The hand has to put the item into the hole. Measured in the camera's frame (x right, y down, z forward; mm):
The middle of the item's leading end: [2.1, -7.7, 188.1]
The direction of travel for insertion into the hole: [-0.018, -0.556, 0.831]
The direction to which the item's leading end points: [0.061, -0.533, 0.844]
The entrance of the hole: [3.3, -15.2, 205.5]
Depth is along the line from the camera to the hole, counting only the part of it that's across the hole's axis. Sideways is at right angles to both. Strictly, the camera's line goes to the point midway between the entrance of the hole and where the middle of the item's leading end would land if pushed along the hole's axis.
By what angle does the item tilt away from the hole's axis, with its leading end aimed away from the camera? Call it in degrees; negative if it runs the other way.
+2
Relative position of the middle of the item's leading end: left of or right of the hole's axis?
Left
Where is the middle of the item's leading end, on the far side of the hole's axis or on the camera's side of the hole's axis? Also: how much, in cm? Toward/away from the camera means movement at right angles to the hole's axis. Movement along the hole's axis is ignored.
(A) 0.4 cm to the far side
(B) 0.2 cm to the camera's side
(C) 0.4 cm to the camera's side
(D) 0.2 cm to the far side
C
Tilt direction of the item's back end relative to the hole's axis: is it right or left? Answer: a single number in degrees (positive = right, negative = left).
-4
